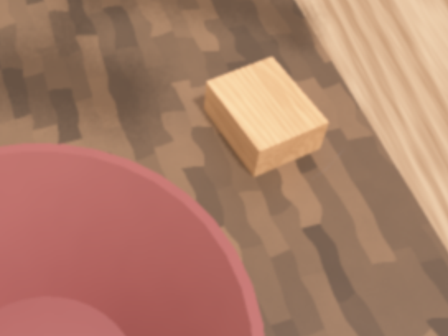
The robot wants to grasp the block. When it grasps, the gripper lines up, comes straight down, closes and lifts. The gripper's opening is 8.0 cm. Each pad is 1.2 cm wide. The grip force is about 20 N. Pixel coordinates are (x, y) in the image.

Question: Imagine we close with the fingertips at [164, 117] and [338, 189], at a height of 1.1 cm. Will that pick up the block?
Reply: No.
